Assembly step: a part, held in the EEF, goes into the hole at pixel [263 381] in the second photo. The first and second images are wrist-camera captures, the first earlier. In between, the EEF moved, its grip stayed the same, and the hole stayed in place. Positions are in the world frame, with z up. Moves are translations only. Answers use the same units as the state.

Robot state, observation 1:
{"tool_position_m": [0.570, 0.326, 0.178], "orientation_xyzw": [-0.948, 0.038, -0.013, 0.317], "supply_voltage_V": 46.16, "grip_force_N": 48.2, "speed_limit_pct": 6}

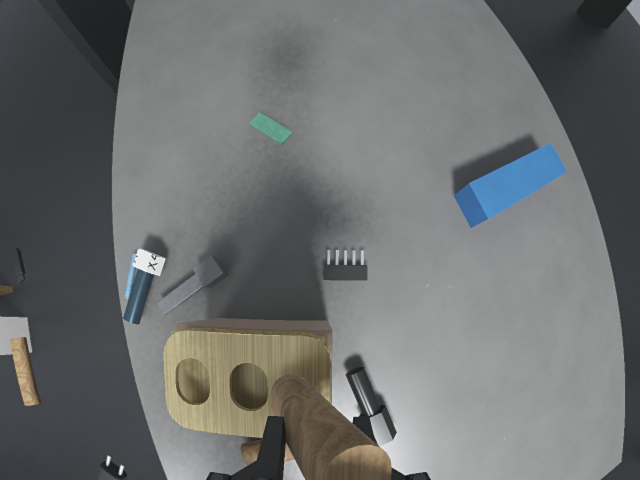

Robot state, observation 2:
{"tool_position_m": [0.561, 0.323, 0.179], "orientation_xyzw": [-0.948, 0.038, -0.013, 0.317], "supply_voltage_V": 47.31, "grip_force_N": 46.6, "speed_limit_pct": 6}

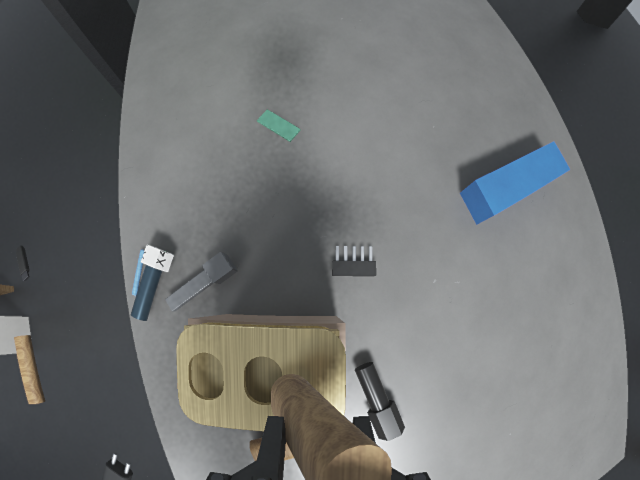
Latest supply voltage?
47.31 V
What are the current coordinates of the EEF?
[0.561, 0.323, 0.179]
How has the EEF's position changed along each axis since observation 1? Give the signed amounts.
[-0.009, -0.003, 0.001]
